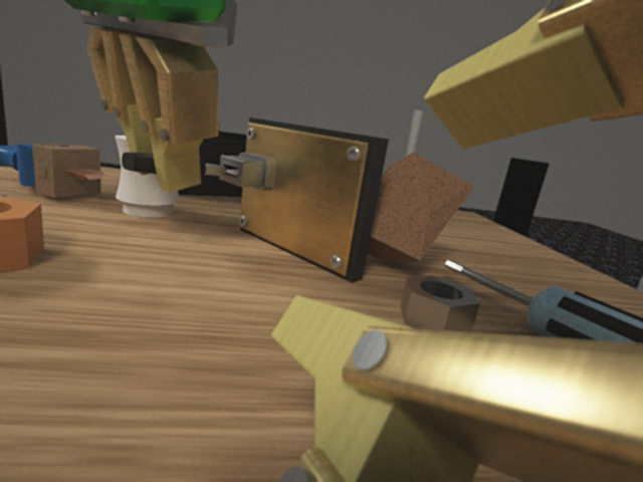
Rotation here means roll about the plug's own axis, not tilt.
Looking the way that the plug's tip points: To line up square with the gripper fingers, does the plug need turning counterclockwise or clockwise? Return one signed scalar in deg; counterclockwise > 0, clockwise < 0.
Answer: -9
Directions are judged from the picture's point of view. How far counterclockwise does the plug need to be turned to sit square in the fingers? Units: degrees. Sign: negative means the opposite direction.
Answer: -9
